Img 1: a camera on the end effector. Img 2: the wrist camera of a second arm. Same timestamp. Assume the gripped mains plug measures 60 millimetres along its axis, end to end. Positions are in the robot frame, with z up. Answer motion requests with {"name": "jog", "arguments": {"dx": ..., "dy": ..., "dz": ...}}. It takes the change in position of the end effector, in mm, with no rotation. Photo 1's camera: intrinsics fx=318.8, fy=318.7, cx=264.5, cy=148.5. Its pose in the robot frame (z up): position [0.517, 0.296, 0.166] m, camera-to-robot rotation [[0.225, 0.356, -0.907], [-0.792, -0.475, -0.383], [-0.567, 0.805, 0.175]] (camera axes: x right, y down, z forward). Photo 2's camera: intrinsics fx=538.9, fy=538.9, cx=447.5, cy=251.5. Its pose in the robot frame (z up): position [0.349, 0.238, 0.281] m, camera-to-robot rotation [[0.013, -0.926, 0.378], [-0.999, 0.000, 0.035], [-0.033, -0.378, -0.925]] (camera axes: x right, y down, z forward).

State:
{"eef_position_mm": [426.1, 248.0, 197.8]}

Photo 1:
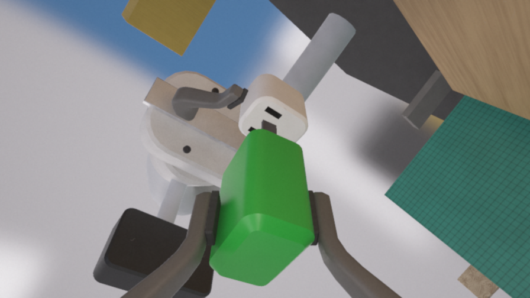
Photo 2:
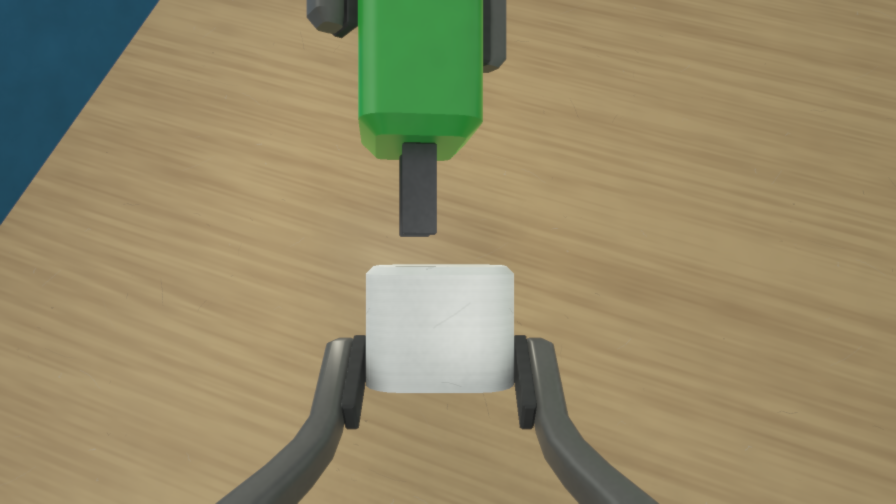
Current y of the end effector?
248.0

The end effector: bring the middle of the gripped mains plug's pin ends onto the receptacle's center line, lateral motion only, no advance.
{"name": "jog", "arguments": {"dx": 0.8, "dy": 0.1, "dz": -1.9}}
